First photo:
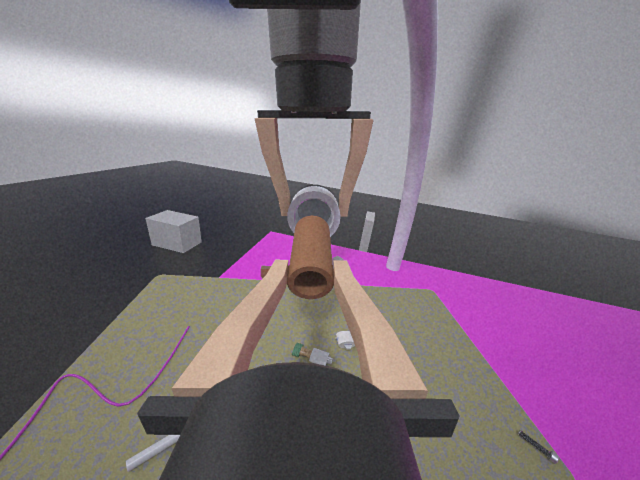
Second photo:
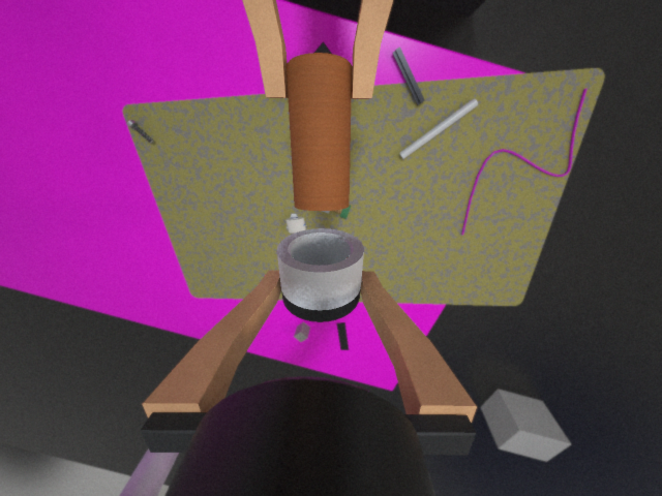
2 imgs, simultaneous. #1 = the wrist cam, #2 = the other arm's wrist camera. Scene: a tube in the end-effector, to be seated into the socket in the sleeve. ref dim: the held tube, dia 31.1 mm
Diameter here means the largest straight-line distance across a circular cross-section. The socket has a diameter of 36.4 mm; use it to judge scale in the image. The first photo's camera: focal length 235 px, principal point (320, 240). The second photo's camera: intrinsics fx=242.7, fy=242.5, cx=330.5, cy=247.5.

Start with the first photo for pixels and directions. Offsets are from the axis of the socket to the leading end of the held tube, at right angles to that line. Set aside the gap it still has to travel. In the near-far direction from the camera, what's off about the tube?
It's too far from the camera.

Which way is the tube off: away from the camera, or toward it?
away

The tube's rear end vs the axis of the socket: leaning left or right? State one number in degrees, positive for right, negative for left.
2

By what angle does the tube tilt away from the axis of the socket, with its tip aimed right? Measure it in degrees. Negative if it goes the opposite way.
-2

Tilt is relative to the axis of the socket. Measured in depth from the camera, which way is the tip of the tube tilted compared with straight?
Toward the camera

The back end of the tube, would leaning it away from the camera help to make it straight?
No
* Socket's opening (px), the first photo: (313, 217)
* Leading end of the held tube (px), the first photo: (312, 231)
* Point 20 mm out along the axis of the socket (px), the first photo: (313, 224)
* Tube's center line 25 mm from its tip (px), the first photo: (311, 247)
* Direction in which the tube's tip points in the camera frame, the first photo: [-0.01, -0.54, 0.84]
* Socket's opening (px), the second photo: (320, 247)
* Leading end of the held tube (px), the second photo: (321, 205)
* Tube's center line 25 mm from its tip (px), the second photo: (320, 158)
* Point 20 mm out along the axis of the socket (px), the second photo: (320, 216)
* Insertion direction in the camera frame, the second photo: [-0.01, 0.87, 0.50]
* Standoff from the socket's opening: 24.5 mm
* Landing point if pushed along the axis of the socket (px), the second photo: (322, 243)
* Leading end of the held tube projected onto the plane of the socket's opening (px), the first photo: (313, 222)
